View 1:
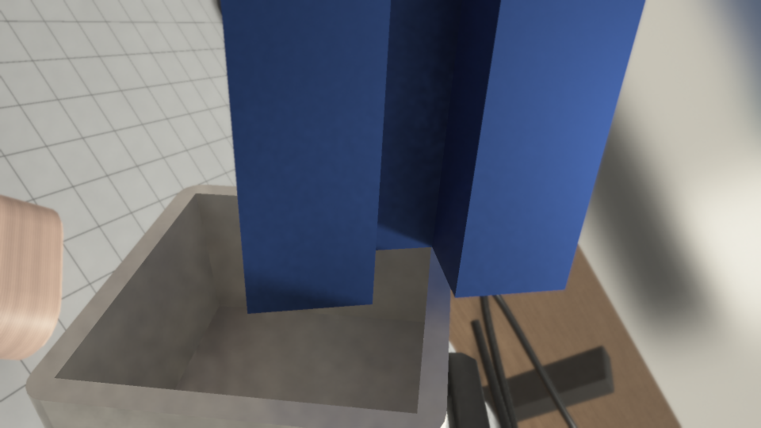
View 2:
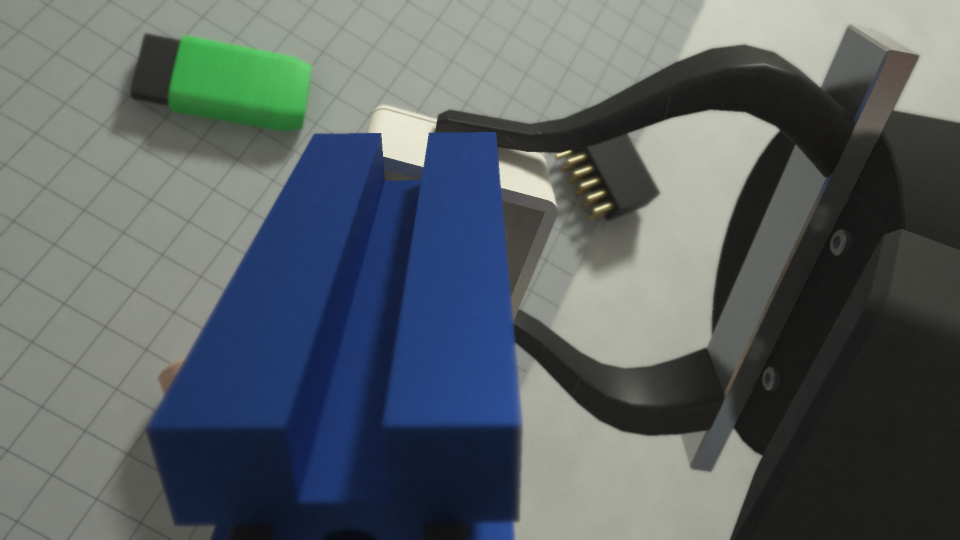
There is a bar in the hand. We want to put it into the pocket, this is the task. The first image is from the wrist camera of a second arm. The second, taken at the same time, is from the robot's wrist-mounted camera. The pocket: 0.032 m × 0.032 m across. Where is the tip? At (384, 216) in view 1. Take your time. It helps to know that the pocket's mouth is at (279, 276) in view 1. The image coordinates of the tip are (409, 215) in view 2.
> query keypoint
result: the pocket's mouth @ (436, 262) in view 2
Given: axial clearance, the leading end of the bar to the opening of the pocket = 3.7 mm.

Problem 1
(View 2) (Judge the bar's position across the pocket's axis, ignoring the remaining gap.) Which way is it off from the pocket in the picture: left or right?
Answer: Left

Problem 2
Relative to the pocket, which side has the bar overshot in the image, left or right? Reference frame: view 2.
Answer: Left

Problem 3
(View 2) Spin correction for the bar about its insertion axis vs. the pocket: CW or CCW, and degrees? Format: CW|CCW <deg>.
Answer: CW 17

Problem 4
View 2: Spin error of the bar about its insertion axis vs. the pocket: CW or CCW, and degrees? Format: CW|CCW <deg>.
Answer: CCW 17

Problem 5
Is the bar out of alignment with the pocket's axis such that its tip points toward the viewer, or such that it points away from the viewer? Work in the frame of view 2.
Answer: away

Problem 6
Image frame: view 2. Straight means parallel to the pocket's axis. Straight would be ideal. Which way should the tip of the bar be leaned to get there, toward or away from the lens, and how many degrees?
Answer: Toward the lens, 4°

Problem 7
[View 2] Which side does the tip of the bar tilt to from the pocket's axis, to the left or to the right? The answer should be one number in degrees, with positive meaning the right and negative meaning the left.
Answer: 1

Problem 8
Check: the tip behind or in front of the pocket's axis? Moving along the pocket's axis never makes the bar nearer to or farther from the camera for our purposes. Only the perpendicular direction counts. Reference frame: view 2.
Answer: in front
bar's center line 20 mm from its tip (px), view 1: (396, 38)
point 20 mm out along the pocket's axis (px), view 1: (257, 102)
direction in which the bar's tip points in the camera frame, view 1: [-0.05, 0.85, 0.52]
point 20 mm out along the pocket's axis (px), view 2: (433, 327)
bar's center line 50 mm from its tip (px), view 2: (377, 400)
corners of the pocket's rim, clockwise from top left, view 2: (371, 166), (545, 211), (491, 344), (336, 309)
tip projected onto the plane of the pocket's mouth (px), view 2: (410, 205)
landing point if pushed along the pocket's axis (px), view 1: (384, 242)
